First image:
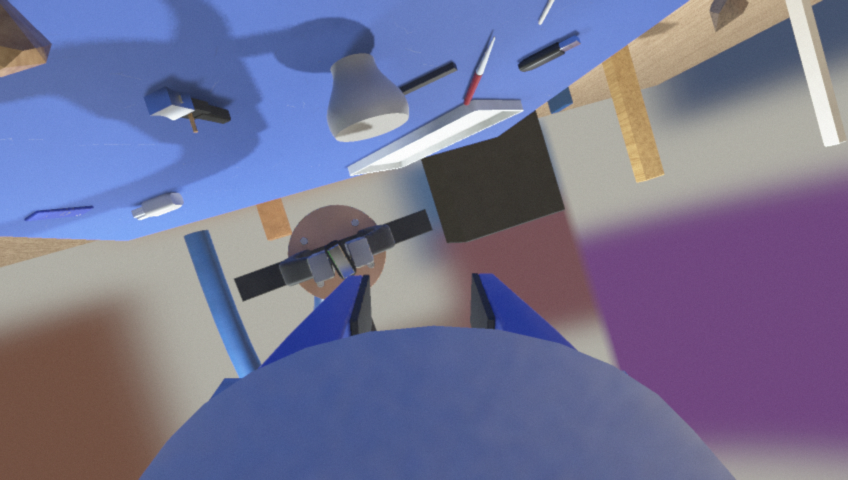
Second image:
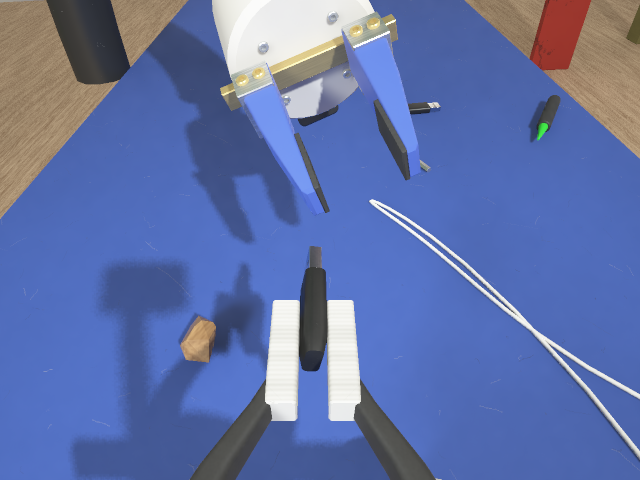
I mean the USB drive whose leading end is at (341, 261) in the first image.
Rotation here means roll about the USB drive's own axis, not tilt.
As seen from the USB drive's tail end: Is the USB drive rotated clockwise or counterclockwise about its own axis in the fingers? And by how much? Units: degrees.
10° clockwise
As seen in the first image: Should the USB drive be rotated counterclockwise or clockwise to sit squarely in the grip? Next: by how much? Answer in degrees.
10° clockwise
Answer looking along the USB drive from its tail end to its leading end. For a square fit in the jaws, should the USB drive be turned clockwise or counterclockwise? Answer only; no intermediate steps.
counterclockwise
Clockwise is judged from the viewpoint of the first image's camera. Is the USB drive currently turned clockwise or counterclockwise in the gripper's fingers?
counterclockwise
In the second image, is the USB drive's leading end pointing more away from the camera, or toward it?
away
